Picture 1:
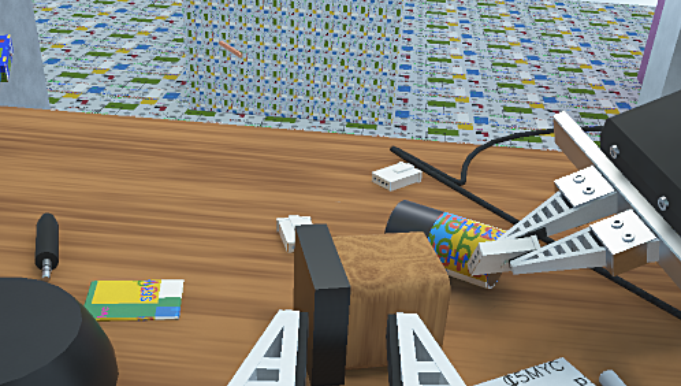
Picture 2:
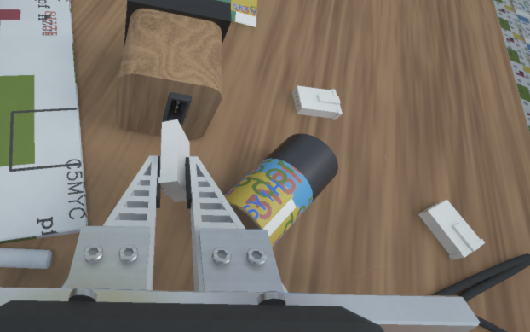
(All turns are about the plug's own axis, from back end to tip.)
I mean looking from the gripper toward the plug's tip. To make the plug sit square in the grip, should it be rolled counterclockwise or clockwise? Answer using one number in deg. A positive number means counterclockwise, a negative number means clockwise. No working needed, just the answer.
-20
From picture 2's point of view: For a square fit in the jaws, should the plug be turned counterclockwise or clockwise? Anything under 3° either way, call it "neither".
Clockwise
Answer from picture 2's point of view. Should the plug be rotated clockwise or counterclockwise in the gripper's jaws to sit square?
Clockwise
